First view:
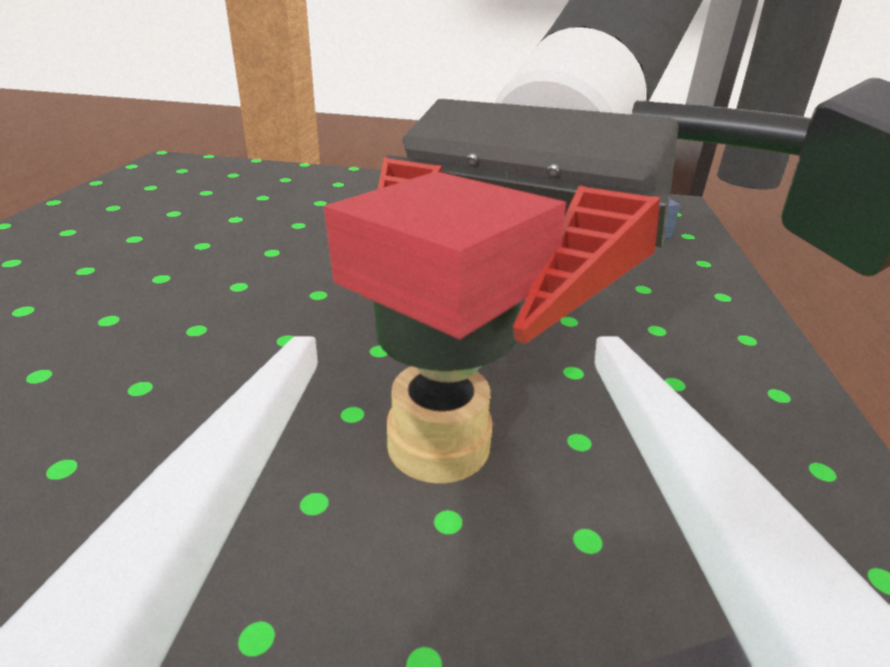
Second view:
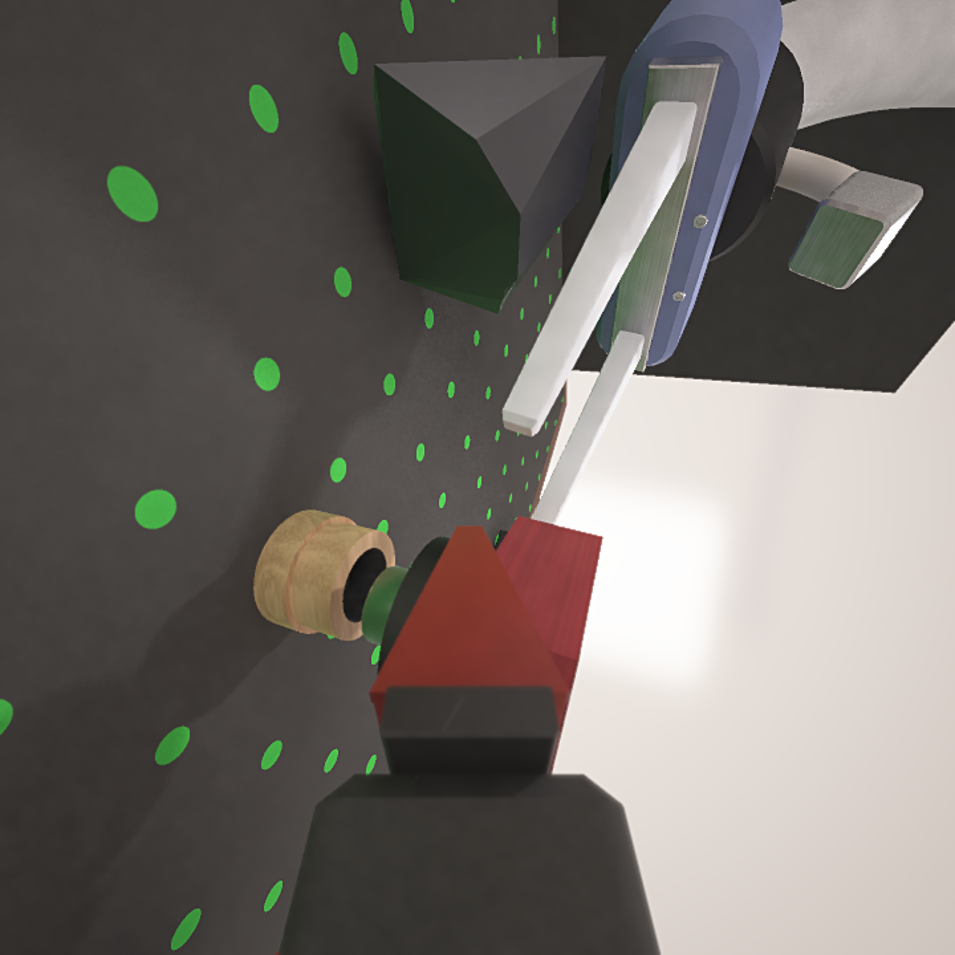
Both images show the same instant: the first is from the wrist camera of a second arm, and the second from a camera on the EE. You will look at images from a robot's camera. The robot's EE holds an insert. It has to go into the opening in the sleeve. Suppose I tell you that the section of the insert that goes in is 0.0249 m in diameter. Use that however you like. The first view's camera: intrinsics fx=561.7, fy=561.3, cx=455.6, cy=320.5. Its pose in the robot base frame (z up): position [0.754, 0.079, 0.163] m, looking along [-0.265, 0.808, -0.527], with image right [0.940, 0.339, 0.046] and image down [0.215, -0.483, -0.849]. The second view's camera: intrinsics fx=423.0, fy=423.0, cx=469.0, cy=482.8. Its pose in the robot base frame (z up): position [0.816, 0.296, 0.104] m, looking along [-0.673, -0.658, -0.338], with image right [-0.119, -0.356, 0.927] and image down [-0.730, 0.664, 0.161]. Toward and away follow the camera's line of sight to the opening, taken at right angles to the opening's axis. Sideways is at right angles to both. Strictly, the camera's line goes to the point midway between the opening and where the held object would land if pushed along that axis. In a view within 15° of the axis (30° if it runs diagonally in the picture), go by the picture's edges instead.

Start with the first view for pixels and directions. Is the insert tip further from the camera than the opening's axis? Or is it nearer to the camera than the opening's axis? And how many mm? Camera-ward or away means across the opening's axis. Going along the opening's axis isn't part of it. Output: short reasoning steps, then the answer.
The first view: tip at (448, 363), opening at (441, 389)
The second view: tip at (382, 602), opening at (366, 584)
Let g be the gap along the axis, d the offset away from the first view's camera, and s the offset to the right in the first view
s ≈ 2.2 mm
In the first view it looks 9.8 mm out along the axis: 0.78 g + 0.63 d = 9.8
In the second view it looks 3.9 mm across the axis (down is positive): 0.99 d - 0.13 s = 3.9
Solving: g = 9.1 mm, d = 4.2 mm
Answer: further, 4.2 mm

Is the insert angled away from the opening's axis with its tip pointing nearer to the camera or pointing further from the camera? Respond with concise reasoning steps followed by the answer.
If it were straight, the insert would be seen about 54° from end-on
It's seen about 56° from end-on
Its back end leans 56 - 54 = 2° further from the camera, so its tip points nearer to the camera
Answer: nearer

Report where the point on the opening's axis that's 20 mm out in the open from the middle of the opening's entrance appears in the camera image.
(442, 346)

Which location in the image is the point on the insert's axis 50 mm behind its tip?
(446, 239)

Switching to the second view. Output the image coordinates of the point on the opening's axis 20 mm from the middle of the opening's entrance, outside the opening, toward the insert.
(418, 599)

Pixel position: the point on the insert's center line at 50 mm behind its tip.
(532, 653)

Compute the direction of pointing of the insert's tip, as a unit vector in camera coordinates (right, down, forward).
[-0.93, -0.21, 0.31]

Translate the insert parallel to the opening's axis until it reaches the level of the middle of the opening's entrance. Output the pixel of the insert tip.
(358, 595)

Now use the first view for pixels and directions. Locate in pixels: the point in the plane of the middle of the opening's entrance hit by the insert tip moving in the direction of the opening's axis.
(447, 382)

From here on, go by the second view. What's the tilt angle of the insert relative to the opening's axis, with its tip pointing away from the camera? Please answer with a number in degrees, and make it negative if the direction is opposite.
-3

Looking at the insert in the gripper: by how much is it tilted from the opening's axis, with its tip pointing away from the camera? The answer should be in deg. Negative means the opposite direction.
-3
